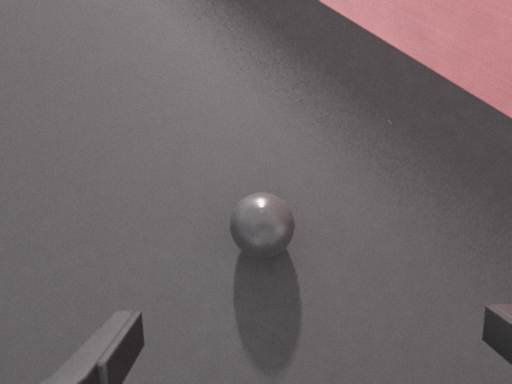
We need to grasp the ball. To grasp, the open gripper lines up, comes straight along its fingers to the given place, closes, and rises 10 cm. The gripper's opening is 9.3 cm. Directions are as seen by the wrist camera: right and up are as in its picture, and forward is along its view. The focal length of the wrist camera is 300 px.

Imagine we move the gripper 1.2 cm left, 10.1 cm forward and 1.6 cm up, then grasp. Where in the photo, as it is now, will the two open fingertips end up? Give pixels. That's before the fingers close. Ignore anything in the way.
[185, 226] and [337, 223]

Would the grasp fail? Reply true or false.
false

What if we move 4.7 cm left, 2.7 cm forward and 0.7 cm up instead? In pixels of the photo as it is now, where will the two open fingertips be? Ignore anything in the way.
[44, 276] and [298, 271]

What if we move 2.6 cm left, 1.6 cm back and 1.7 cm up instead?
[0, 285] and [417, 278]

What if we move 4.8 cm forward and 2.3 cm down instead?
[184, 330] and [398, 326]

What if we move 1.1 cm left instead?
[105, 327] and [443, 322]

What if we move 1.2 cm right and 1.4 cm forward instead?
[197, 308] and [488, 303]
